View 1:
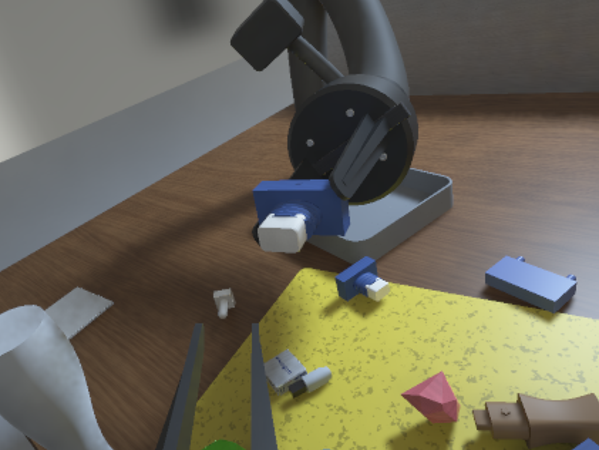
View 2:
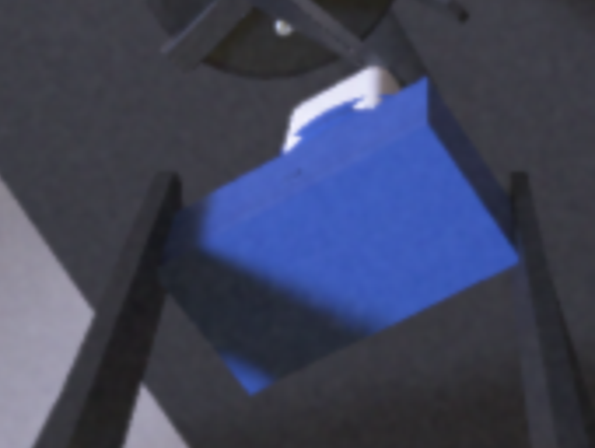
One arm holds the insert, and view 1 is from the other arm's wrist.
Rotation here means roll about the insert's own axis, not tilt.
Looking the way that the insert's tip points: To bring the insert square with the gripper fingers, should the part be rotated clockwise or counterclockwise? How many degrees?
clockwise, 32°
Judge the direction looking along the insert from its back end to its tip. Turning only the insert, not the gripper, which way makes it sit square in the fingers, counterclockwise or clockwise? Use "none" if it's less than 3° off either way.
clockwise
